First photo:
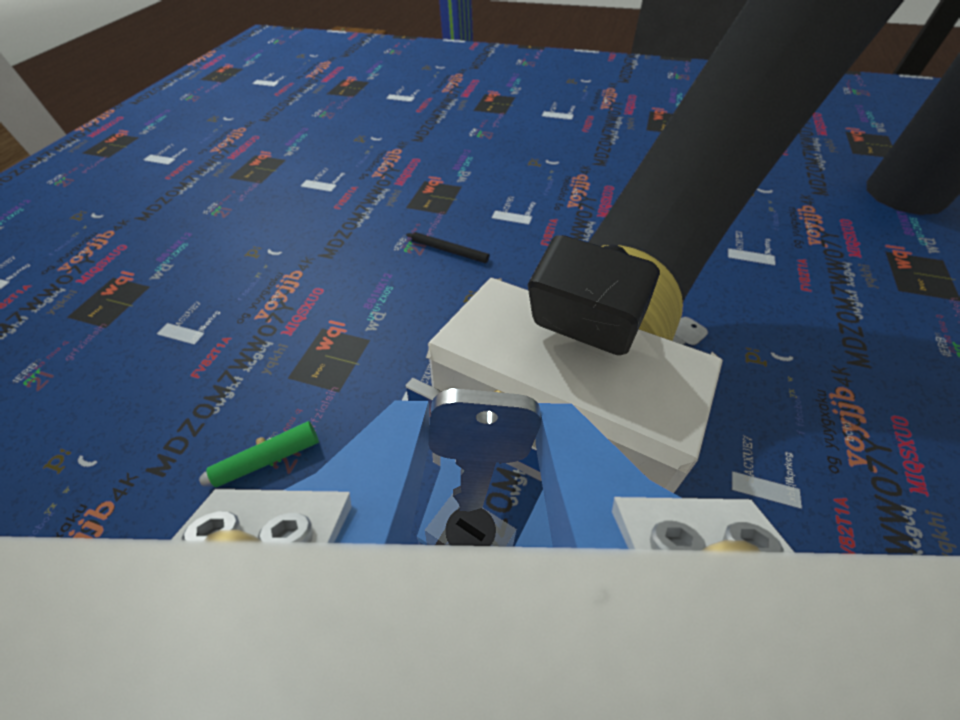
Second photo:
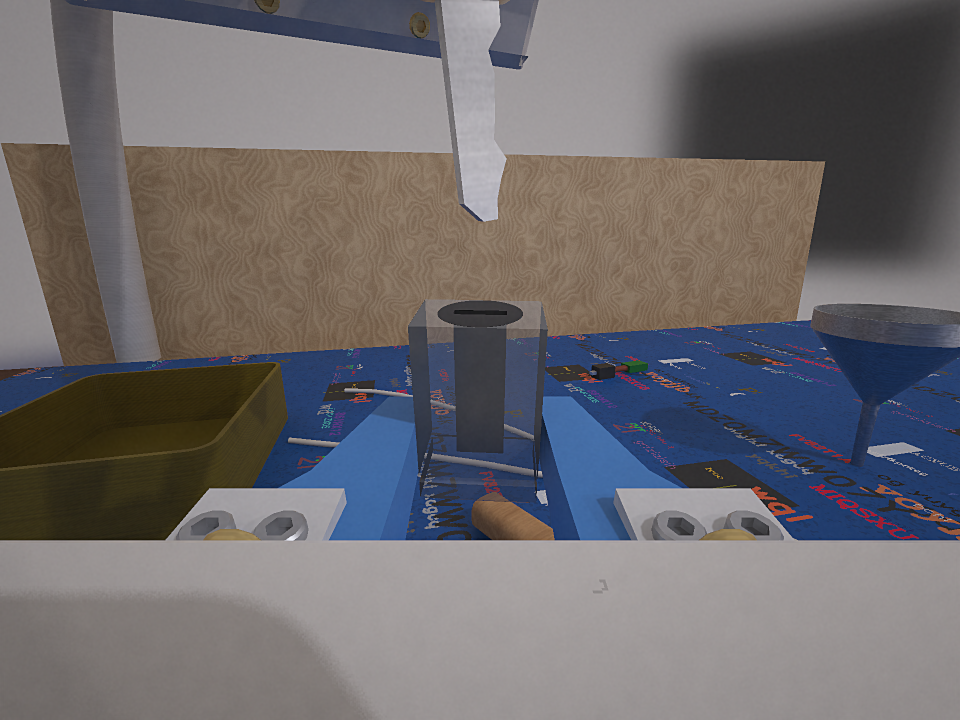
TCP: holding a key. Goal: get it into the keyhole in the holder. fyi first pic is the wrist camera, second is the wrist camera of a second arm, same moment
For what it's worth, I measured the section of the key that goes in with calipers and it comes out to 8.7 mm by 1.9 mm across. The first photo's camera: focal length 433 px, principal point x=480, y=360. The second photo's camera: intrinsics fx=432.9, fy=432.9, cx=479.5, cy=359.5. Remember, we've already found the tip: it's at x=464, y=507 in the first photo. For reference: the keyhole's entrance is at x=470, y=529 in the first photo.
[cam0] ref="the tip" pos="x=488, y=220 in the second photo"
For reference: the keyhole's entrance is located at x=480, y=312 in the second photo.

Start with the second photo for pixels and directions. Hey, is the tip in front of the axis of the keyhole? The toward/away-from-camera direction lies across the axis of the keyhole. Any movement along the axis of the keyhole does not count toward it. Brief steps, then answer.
The second photo: tip at x=488, y=220, keyhole at x=480, y=312
The first photo: tip at x=464, y=507, keyhole at x=470, y=529
Let g be the gap along the axis, d the offset away from the second photo's camera, and s the offset to the right in the second photo
s ≈ 1.2 mm
In the second photo it looks 14.8 mm out along the axis: 0.95 g + 0.31 d = 14.8
In the first photo it looks 5.4 mm out along the axis: 0.39 g - 0.8 d + 0.45 s = 5.4
Solving: g = 15.2 mm, d = 1.3 mm
=> no
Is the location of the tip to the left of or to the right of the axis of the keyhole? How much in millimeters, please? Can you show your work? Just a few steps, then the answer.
Tip at x=488, y=220, keyhole at x=480, y=312
Gap along the axis ≈ 15.1 mm
Pushed straight in, it lands at x=487, y=310
Its miss has a component of 7.2 px to the right
Scale that way ≈ 5.78 px/mm
Offset = 7.2 / 5.78 = 1.2 mm
=> 1.2 mm right
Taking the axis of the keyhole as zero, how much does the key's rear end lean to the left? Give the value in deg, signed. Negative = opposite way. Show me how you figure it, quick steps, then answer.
Tip at x=488, y=220
20 mm back along its center line: x=474, y=72
If it were straight, that would be at x=489, y=71
The difference has a component of 15.0 px to the left
At about 7.09 px/mm, that's 15.0 / 7.09 = 2.1 mm
Its rear end leans asin(2.1 / 20) = 6° that way, so its tip points to the right
=> 6
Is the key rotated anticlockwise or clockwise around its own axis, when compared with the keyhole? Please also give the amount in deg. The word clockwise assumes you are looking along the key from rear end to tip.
32° anticlockwise
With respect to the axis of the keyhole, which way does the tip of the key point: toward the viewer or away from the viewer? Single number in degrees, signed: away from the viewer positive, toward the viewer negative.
0
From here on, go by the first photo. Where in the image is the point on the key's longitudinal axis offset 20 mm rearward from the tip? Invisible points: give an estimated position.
x=472, y=472
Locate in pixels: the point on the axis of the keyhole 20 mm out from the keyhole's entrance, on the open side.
x=471, y=497
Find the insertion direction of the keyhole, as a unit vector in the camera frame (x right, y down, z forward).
[-0.03, 0.70, 0.72]
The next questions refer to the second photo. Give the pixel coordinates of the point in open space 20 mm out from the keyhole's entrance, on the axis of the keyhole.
x=480, y=187
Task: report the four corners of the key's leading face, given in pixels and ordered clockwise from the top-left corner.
x=478, y=220, x=492, y=218, x=498, y=219, x=483, y=221
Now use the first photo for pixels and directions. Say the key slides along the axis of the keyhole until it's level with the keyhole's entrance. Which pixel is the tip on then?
x=464, y=531
